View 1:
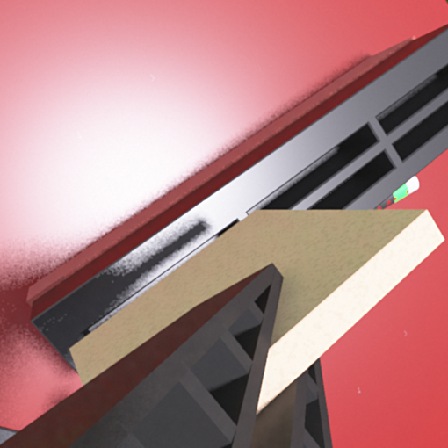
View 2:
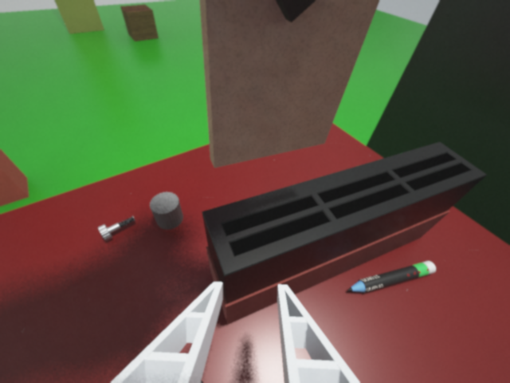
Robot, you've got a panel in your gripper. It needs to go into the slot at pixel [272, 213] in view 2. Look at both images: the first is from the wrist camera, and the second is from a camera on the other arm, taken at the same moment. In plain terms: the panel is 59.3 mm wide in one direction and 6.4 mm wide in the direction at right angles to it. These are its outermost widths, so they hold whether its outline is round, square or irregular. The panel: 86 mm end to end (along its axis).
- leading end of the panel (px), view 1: [176, 282]

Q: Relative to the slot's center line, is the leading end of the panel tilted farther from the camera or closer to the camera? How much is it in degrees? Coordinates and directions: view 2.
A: 0°
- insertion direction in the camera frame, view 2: [-0.06, 0.66, 0.75]
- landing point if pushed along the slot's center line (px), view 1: [151, 269]
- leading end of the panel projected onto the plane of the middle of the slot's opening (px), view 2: [263, 205]

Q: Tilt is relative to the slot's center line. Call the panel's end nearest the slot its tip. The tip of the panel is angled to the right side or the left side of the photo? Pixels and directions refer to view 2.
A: It is angled to the left side.

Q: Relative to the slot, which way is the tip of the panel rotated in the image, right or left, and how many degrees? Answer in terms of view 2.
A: Left, 2 degrees
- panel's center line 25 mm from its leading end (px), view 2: [279, 103]
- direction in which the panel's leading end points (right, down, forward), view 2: [-0.09, 0.65, 0.76]

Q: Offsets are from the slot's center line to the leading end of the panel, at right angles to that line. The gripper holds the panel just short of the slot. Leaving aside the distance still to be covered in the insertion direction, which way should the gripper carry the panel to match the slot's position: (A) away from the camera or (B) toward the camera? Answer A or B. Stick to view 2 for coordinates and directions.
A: B

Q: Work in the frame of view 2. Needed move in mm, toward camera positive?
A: 5.3 mm
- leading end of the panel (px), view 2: [271, 150]
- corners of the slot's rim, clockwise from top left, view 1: [82, 333], [237, 220], [250, 238], [99, 353]
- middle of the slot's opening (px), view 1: [172, 283]
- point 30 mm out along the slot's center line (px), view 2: [279, 179]
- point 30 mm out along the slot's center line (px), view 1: [190, 293]
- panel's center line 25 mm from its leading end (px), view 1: [200, 293]
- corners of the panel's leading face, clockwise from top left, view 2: [210, 159], [318, 136], [324, 143], [214, 168]
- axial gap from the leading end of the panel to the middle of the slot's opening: 43.1 mm
